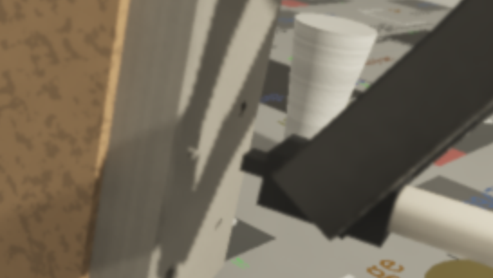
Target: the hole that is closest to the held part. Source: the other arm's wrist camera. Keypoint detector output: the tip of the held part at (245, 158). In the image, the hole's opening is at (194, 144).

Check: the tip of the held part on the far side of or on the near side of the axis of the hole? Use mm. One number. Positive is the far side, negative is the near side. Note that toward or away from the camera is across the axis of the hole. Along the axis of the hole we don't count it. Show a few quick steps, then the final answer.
Leading end at (245, 158), hole at (194, 144)
Gap along the axis ≈ 9.6 mm
Pushed straight in, it lands at (188, 141)
Its miss has a component of 7.1 px to the near side
Scale that way ≈ 1.81 px/mm
Offset = 7.1 / 1.81 = 3.9 mm
Final answer: -3.9
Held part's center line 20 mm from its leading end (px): (375, 201)
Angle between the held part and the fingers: 60°
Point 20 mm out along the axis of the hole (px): (315, 181)
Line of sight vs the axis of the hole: 74°
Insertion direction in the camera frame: [-0.90, -0.30, 0.33]
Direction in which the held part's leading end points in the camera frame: [-0.87, -0.31, 0.38]
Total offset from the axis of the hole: 3.9 mm
